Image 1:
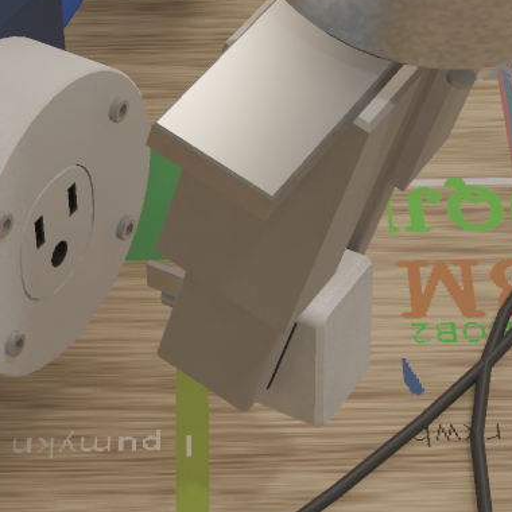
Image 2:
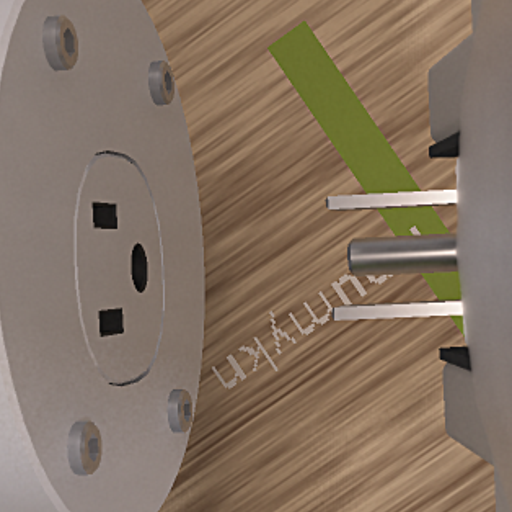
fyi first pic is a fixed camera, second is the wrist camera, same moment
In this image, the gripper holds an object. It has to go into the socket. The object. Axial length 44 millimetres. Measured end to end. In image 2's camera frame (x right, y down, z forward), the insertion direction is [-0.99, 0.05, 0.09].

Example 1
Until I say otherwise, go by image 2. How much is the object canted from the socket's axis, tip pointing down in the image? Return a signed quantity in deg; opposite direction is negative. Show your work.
Tip at [341, 258]
10 mm back along its center line: [423, 253]
If it were straight, that would be at [423, 253]
The difference has a component of 0.0 px up in the image
At about 8.34 px/mm, that's 0.0 / 8.34 = 0.0 mm
Its back end leans asin(0.0 / 10) = 0° that way
Answer: 0

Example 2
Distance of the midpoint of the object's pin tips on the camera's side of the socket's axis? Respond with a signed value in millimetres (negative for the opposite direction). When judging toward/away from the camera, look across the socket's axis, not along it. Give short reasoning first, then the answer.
Image 2: tip at [341, 258], socket at [123, 268]
Image 1: tip at [164, 272], socket at [57, 233]
Let g be the gap along the axis, d the offset away from image 2's camera, and s the offset downward in image 2
s ≈ 0.0 mm
In image 2 it looks 25.6 mm out along the axis: 0.94 g + 0.34 d = 25.6
In image 1 it looks -0.6 mm across the axis (down is positive): 0.68 d + 0.74 s = -0.6
Solving: g = 27.6 mm, d = -0.9 mm
Answer: 0.9

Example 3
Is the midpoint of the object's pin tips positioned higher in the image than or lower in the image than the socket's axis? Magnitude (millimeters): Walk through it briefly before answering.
Tip at [341, 258], socket at [123, 268]
Gap along the axis ≈ 27.5 mm
Pushed straight in, it lands at [120, 269]
Its miss has a component of 0.3 px down in the image
Scale that way ≈ 8.15 px/mm
Offset = 0.3 / 8.15 = 0.0 mm
Answer: 0.0 mm
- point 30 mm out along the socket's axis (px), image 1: [174, 279]
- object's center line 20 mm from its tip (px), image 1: [245, 304]
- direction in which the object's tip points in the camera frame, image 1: [-0.85, -0.34, 0.41]
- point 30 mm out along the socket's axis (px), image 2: [363, 256]
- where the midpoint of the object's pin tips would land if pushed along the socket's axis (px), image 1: [57, 230]
